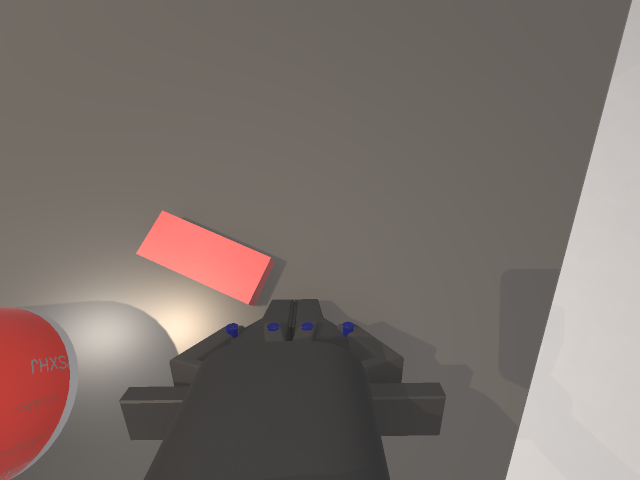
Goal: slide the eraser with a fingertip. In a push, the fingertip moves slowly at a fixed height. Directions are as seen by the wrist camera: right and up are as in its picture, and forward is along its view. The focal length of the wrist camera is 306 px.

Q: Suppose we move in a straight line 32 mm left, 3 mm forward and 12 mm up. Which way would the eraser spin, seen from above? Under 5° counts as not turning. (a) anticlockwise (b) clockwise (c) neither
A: b
